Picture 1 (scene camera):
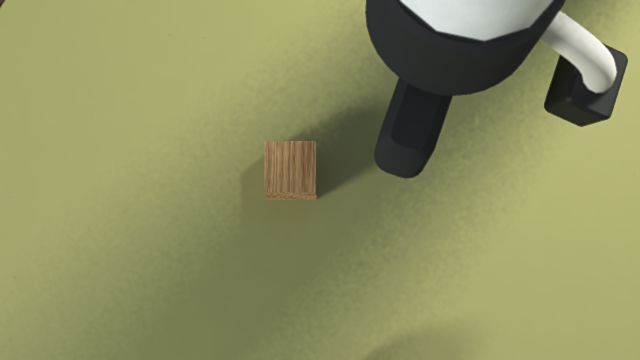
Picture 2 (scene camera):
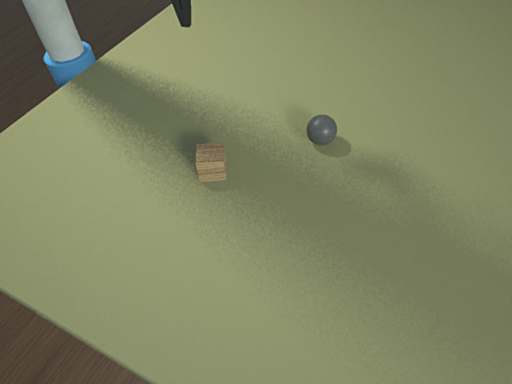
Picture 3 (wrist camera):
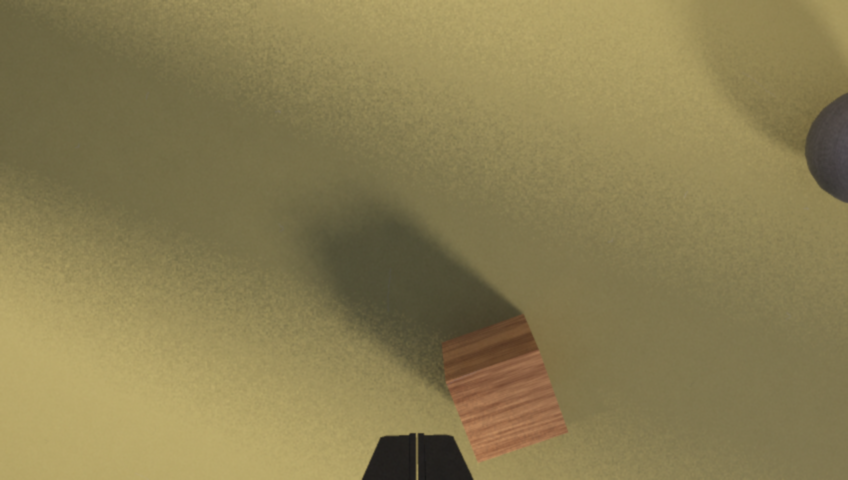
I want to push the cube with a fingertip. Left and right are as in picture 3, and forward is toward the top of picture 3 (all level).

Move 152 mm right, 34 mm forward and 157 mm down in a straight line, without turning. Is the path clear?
No
